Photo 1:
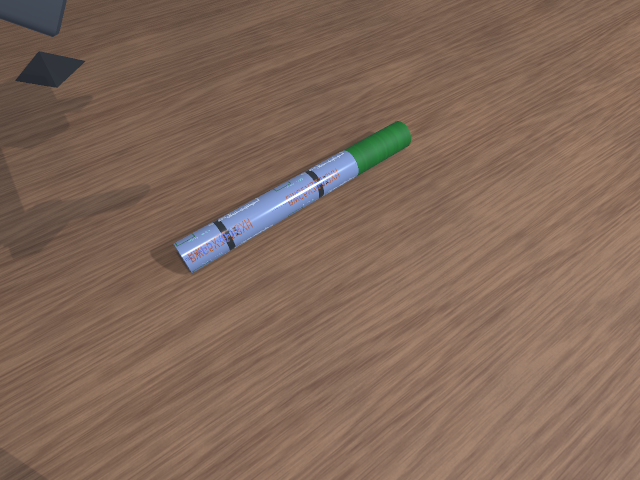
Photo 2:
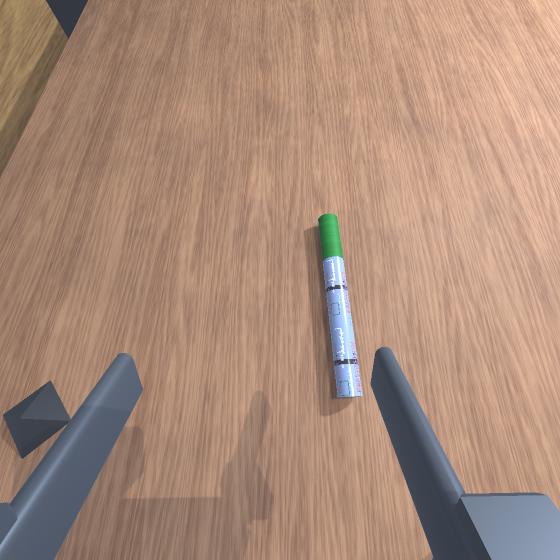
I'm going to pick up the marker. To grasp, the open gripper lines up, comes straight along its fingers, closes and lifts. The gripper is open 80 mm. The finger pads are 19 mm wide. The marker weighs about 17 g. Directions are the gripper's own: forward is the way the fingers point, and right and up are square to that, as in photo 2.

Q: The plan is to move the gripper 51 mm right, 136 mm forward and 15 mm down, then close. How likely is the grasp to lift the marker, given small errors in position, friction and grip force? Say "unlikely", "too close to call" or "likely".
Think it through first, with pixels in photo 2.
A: Open fingertips: (282, 257) and (385, 255)
Their height above the table: 13 mm
Way in: clear.
The fingers overlap it by 15 mm from their tips.
Width at the pads: 15 mm
Once gripped, the pads press on it about 5° from head-on.
Weight: about 17 g
Center of mass: (337, 296)
The pads can hold that.
Answer: likely
